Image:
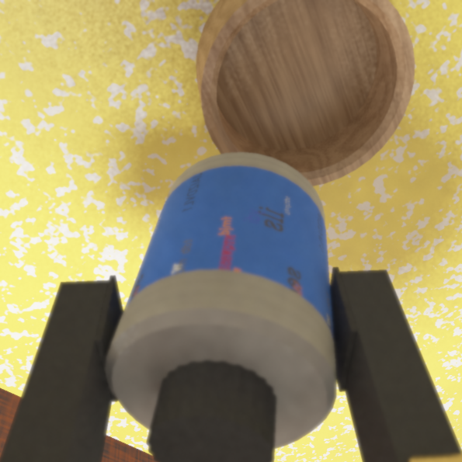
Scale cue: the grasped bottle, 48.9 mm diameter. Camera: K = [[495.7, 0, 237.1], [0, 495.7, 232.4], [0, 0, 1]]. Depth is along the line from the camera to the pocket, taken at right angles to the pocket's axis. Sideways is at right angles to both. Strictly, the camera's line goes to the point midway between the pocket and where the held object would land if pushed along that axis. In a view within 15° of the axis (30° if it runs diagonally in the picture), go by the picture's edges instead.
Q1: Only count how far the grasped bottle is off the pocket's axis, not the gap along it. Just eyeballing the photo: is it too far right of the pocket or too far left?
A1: It's too far left.
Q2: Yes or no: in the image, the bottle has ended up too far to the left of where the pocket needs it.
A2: Yes
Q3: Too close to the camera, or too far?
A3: Too far.
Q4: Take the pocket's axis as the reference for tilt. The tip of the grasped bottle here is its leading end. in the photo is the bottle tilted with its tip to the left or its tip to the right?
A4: right
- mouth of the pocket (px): (309, 94)
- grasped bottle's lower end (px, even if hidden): (244, 219)
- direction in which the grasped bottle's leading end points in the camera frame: [0.10, -0.61, 0.79]
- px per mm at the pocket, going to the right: 3.2
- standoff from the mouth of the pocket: 24.0 mm
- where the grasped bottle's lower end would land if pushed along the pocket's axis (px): (234, 181)
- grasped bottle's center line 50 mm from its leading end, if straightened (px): (273, 342)
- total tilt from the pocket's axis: 13°
